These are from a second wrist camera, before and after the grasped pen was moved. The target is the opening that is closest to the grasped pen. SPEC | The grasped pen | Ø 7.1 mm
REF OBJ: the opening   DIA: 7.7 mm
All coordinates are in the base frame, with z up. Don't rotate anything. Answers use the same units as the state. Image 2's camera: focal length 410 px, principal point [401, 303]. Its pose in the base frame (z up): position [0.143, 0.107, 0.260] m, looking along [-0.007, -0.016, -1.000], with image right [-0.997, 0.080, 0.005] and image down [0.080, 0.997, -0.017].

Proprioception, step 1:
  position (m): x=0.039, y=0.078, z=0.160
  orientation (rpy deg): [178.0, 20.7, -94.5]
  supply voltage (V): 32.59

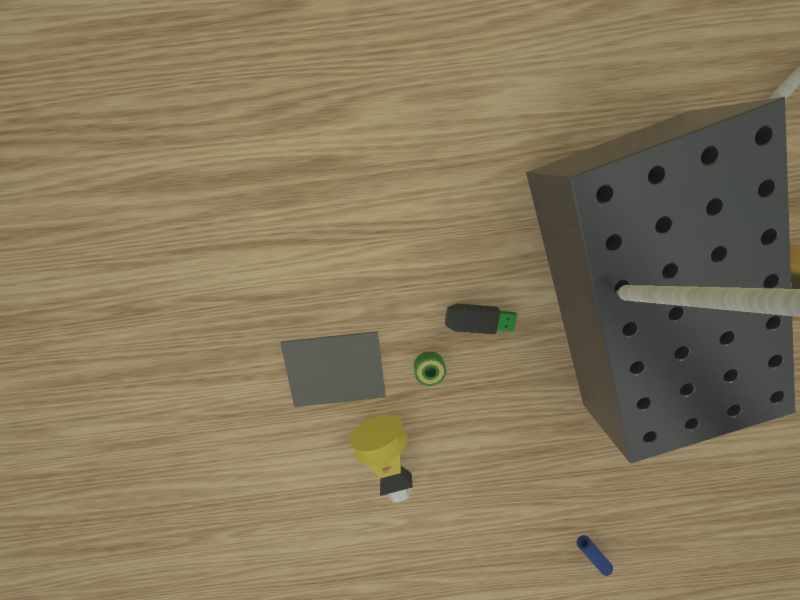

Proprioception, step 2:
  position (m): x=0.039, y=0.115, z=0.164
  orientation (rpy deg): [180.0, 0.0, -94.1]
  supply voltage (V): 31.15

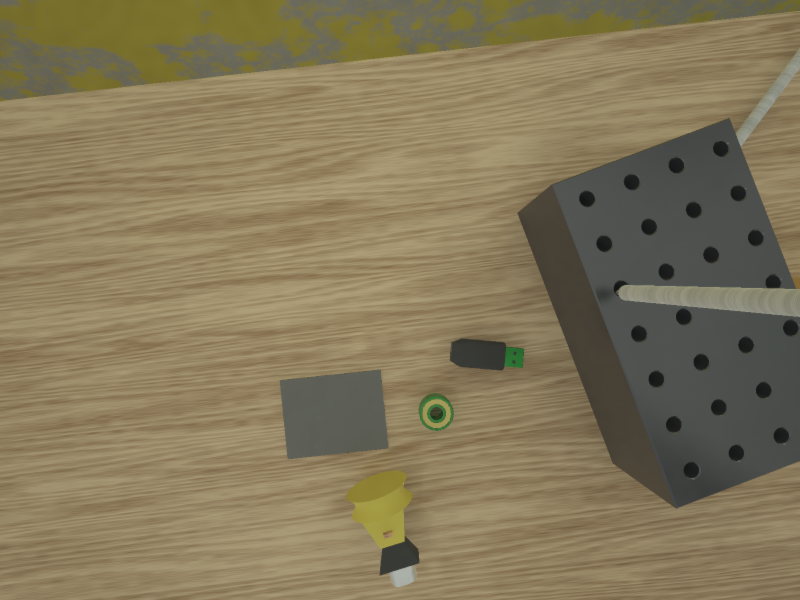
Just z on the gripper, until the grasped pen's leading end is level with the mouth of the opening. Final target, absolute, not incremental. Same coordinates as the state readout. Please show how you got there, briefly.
Now at x=0.039, y=0.115, z=0.164
Move by x=0.000, y=0.000, z=-0.001
x: 0.039 + 0.000 = 0.039
y: 0.115 + 0.000 = 0.115
z: 0.164 - 0.001 = 0.163
Answer: x=0.039, y=0.115, z=0.163

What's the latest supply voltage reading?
31.15 V

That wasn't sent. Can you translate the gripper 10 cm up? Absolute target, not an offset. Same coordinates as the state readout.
x=0.039, y=0.115, z=0.264
